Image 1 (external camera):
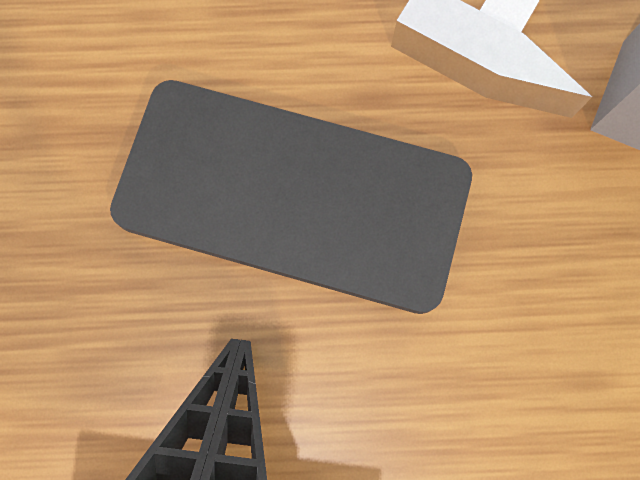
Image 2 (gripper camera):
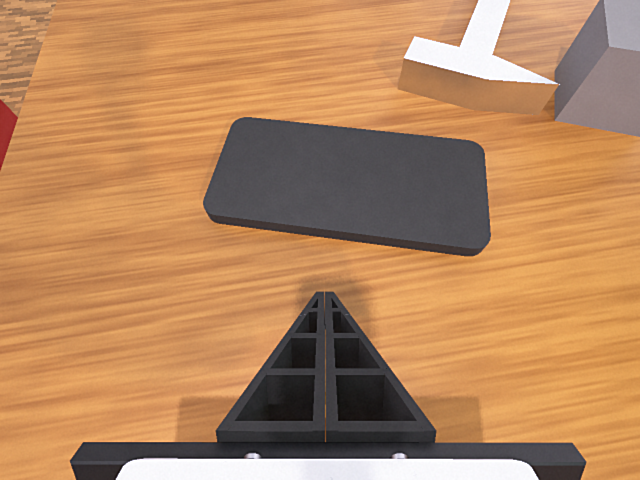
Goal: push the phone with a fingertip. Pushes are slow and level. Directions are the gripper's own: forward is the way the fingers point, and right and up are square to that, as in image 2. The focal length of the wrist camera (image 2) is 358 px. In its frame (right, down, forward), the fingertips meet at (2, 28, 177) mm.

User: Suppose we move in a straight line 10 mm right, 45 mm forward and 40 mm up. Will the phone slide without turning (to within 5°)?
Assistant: Yes
